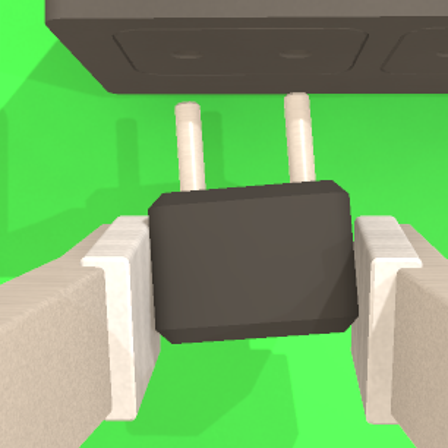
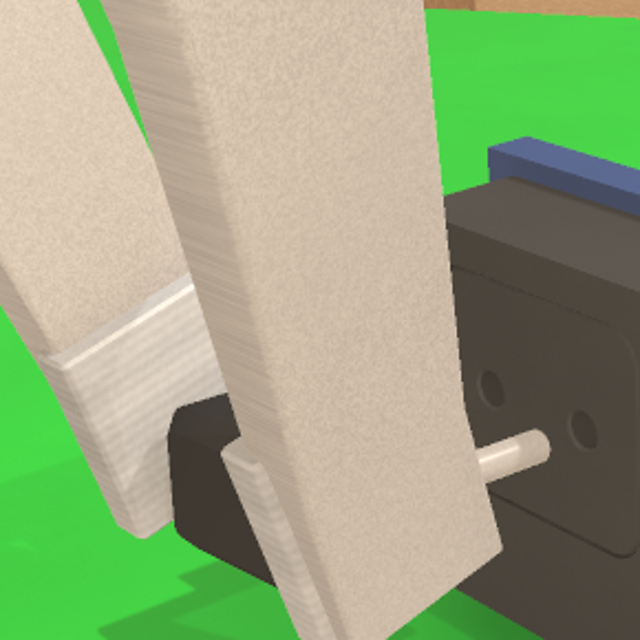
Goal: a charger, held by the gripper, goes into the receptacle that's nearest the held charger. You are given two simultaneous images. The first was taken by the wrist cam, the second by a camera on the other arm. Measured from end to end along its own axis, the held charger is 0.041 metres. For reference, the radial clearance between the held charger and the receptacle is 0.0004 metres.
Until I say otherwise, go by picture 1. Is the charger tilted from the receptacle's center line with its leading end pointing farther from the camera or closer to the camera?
farther
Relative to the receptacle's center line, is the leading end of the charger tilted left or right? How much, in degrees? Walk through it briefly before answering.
Leading end at (241, 99)
30 mm back along its center line: (254, 271)
If it were straight, that would be at (241, 271)
The difference has a component of 12.9 px right
At about 5.8 px/mm, that's 12.9 / 5.8 = 2.2 mm
Its tail end leans asin(2.2 / 30) = 4° that way, so its leading end points left
=> left, 4°
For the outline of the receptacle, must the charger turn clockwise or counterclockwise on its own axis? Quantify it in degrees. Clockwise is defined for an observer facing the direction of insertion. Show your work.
Across its leading end, its midline runs from (175, 104) to (308, 93)
Matched to the receptacle, that would run from (175, 104) to (308, 94)
So it's rolled about 1° counterclockwise
=> clockwise, 1°
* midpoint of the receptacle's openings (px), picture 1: (241, 54)
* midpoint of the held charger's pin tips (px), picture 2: (490, 426)
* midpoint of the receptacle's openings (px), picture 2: (535, 409)
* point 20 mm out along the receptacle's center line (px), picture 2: (417, 454)
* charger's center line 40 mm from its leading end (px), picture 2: (247, 511)
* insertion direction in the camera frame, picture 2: [0.77, -0.33, 0.54]
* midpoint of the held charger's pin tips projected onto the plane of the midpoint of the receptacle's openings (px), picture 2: (535, 409)
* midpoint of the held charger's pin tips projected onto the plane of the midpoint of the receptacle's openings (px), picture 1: (241, 54)
